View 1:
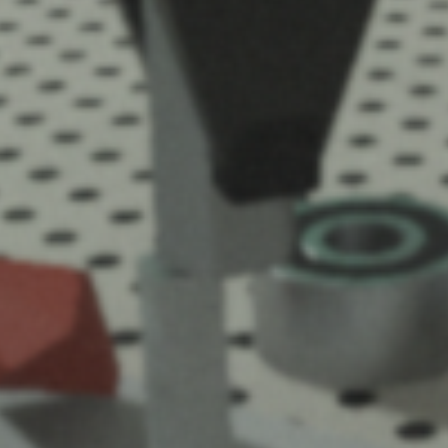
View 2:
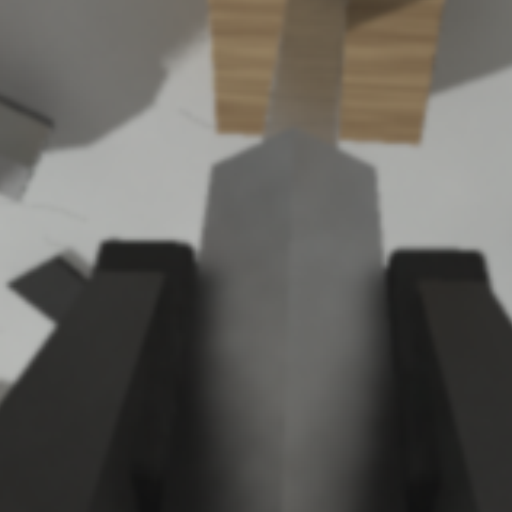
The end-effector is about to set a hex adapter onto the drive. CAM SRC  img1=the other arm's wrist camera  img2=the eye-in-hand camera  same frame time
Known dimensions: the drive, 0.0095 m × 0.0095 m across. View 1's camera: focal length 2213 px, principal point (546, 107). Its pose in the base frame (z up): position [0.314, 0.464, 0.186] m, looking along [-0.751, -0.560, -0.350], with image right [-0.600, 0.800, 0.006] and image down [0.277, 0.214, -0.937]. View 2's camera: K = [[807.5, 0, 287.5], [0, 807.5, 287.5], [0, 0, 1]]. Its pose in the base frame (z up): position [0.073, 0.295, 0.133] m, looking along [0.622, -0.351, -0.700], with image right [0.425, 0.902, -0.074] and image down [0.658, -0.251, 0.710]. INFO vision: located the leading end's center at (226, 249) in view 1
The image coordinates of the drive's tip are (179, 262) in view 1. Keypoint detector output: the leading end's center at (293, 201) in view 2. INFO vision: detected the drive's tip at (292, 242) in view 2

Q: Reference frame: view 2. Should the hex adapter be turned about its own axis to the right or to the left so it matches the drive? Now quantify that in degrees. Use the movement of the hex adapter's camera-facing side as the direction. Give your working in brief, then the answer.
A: Across its leading end, its midline runs from (222, 232) to (370, 168)
Matched to the drive, that would run from (208, 199) to (378, 204)
So it's rolled about 31° to the left
Answer: Right, 31 degrees
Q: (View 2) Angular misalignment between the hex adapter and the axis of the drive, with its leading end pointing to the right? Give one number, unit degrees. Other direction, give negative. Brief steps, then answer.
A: Leading end at (293, 201)
30 mm back along its center line: (286, 433)
If it were straight, that would be at (268, 432)
The difference has a component of 18.7 px to the right
At about 12.09 px/mm, that's 18.7 / 12.09 = 1.5 mm
Its back end leans asin(1.5 / 30) = 3° that way, so its leading end points to the left
Answer: -3
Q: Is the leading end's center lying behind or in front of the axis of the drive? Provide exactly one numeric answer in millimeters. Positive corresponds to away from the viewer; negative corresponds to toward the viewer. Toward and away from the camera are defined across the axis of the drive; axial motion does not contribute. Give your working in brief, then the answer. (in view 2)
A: View 2: leading end at (293, 201), drive at (292, 242)
View 1: leading end at (226, 249), drive at (179, 262)
Let g be the gap along the axis, d the offset away from view 2's camera, and s the offset to the right in view 2
s ≈ -0.3 mm
In view 2 it looks -4.4 mm out along the axis: 0.67 g + 0.74 d = -4.4
In view 1 it looks 1.3 mm out along the axis: 0.91 g - 0.09 d - 0.4 s = 1.3
Solving: g = 0.7 mm, d = -6.5 mm
Answer: -6.5
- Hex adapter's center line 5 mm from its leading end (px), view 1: (225, 215)
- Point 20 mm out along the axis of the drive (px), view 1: (171, 121)
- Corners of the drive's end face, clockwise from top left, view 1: (134, 255), (202, 242), (225, 269), (156, 282)
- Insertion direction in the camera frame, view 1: [-0.01, 0.94, 0.35]
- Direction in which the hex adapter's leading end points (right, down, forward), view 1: [-0.03, 0.92, 0.39]
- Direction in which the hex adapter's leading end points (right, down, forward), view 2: [0.02, -0.71, 0.70]
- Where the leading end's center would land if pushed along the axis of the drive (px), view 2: (293, 198)
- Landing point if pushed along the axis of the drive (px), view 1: (226, 253)
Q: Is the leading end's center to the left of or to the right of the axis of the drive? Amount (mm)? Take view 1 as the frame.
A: Right, 6.3 mm
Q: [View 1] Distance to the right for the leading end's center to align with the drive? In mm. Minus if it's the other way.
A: -6.3
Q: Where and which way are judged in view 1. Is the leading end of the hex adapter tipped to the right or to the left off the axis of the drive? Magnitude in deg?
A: Left, 1 degree
